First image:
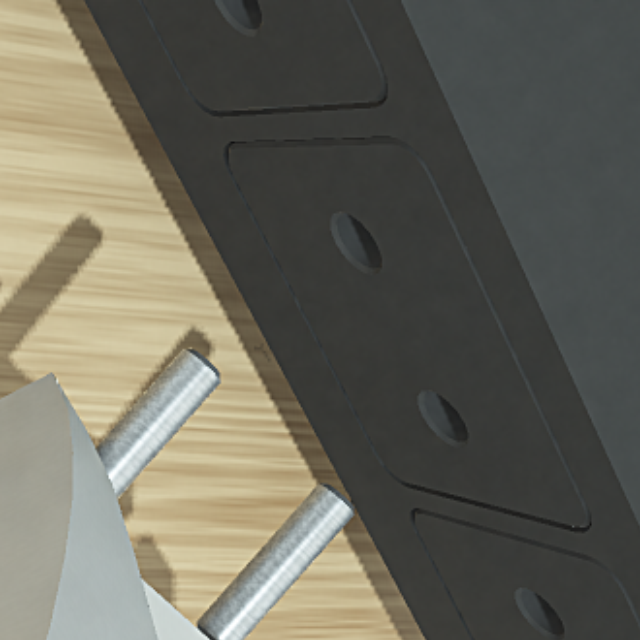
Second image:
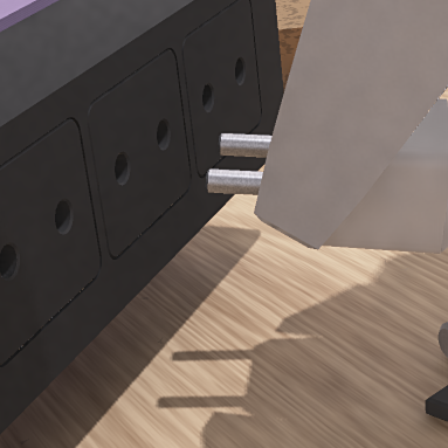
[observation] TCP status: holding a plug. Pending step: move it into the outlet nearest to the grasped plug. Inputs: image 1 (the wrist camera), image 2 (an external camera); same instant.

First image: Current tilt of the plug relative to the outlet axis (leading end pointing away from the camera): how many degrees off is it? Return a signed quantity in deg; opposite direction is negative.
-14
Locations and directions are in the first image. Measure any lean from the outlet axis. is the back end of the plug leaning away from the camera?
yes
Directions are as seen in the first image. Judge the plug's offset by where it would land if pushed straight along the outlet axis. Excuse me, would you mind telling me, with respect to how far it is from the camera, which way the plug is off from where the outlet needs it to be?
Too far from the camera
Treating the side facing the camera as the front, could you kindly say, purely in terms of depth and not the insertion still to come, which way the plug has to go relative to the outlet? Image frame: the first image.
Toward the front
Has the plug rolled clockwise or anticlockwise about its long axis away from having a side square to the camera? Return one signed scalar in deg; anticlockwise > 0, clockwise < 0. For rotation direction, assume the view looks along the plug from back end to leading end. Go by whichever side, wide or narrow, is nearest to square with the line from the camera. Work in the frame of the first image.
-27
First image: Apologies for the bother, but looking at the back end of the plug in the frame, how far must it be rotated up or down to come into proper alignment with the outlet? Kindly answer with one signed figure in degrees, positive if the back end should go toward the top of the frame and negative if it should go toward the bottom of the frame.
+10°
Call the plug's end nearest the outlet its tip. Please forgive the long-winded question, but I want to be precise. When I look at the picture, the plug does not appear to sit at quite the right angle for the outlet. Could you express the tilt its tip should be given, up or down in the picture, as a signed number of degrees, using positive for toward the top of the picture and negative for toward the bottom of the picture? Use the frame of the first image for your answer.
-10°
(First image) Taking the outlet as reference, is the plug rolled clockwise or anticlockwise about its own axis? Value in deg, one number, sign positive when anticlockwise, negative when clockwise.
0
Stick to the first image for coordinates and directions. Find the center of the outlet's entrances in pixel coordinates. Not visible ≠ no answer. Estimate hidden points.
(400, 333)
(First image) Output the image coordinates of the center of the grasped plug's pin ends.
(274, 430)
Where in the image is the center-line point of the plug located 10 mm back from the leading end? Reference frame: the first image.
(200, 514)
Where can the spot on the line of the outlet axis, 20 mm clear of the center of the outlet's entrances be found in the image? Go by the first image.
(234, 463)
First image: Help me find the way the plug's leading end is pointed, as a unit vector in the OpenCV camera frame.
[0.66, -0.75, 0.01]
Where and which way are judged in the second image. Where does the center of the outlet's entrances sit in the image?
(143, 150)
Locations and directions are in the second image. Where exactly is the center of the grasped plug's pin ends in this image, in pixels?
(213, 161)
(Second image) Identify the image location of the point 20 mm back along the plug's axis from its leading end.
(318, 167)
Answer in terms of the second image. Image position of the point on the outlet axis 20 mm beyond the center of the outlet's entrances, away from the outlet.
(238, 152)
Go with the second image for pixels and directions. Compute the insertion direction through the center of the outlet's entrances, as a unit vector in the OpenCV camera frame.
[-0.85, -0.08, 0.52]
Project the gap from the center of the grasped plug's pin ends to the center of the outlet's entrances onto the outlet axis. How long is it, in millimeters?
14 mm
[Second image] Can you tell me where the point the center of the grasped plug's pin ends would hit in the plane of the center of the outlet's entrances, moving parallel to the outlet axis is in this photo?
(147, 160)
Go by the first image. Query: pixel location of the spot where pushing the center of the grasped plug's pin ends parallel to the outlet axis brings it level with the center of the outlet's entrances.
(389, 339)
